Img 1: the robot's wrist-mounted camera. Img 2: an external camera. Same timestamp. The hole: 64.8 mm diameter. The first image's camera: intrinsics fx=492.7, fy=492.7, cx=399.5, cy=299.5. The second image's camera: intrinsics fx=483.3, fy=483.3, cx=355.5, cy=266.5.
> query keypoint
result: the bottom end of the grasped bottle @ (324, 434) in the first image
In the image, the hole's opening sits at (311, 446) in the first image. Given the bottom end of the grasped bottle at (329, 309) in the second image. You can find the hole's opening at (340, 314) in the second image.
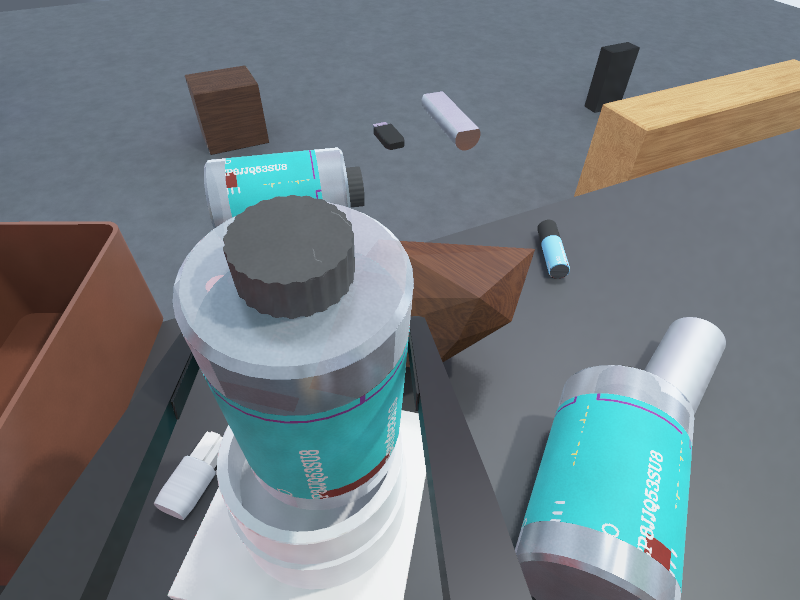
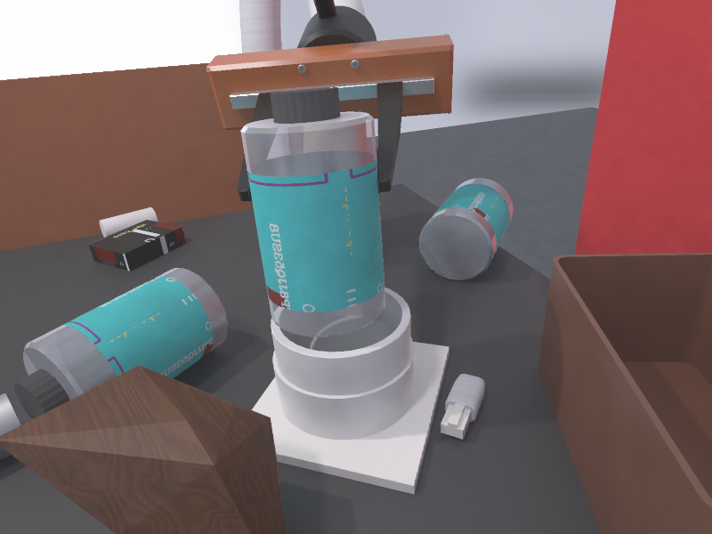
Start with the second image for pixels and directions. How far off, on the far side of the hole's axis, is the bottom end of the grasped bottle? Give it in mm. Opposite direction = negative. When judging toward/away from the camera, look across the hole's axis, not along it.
-1.8
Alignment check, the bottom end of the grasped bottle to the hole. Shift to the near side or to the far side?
Far side
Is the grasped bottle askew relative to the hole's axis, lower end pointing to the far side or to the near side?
Near side
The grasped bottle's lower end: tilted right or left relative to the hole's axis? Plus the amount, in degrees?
1° right
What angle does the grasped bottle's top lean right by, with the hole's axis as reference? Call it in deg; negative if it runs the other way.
-1
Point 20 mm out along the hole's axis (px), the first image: (305, 420)
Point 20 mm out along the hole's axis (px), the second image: (337, 280)
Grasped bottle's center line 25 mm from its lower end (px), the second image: (323, 264)
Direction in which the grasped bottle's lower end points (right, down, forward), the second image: [0.08, 0.92, 0.38]
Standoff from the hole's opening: 4.7 mm
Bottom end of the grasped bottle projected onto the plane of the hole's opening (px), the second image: (329, 317)
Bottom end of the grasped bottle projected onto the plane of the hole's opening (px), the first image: (325, 440)
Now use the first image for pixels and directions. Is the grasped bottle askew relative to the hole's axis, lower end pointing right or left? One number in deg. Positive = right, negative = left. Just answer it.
0
